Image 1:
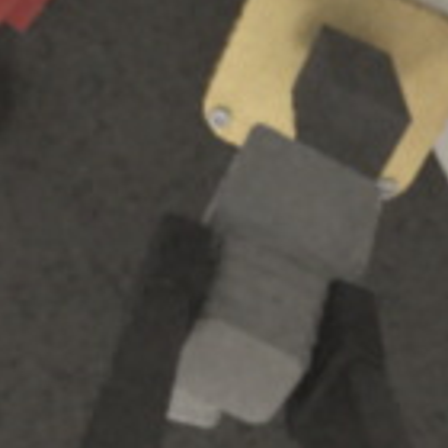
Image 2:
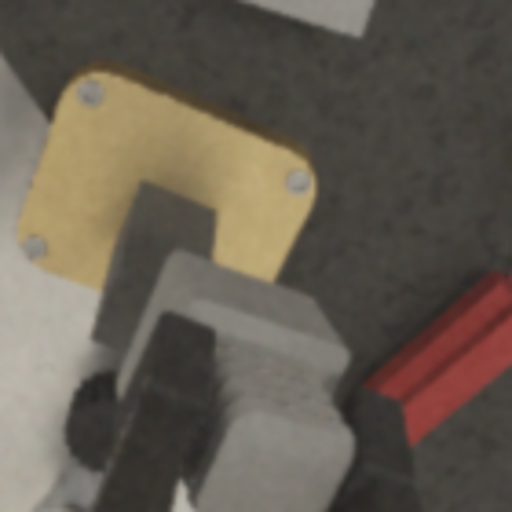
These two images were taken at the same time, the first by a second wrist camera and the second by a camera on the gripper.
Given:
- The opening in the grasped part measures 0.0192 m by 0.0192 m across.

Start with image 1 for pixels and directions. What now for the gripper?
Swing the grasped part's back end 13.9° right and 5.1° towards the camera, pivoting on its leading end. Move the grasped part 0.015 m right and 0.003 m towards the camera. Then guide it straight on.
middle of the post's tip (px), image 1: [353, 141]
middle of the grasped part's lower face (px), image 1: [290, 205]
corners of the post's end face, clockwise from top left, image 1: [335, 86], [412, 120], [371, 192], [296, 161]
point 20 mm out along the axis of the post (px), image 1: [362, 183]
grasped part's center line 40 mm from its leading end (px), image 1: [246, 335]
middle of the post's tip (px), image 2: [148, 320]
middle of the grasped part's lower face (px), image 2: [215, 344]
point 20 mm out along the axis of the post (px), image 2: [138, 375]
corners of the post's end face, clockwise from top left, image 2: [120, 265], [209, 300], [174, 372], [89, 340]
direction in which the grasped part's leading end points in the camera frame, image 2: [-0.21, -0.47, 0.86]
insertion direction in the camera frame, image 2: [0.01, -0.59, 0.81]
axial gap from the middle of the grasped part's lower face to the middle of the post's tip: 0.018 m
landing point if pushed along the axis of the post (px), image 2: [219, 295]
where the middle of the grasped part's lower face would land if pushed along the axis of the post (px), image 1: [287, 165]
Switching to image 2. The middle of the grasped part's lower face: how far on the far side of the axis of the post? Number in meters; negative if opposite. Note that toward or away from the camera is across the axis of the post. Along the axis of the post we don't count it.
-0.008
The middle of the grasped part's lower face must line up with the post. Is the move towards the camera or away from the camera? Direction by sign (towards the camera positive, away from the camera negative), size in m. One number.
-0.008
